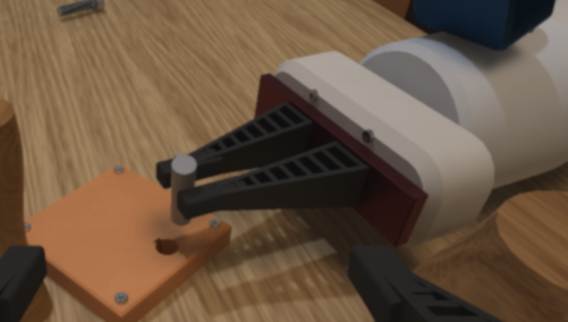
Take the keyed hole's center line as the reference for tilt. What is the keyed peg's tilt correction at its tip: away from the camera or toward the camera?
The tip needs 16.5° toward the camera.
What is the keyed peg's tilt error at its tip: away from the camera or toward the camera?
The tip is off by 16.5° away from the camera.
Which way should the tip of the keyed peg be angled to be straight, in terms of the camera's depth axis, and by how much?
Toward the camera, 16.5°
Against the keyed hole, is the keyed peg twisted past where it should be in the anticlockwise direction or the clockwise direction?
clockwise
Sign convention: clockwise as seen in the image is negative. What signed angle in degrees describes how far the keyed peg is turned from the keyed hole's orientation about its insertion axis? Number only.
-24.7
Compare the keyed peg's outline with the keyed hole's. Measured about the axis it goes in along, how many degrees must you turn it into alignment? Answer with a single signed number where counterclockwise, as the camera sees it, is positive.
+24.7 degrees
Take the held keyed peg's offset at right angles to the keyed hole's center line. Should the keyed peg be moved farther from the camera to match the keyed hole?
No
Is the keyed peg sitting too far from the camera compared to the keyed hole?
Yes
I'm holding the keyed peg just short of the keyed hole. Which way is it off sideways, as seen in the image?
Right.
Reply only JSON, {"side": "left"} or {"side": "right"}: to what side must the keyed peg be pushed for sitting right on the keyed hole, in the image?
{"side": "left"}
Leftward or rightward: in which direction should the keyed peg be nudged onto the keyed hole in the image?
Leftward
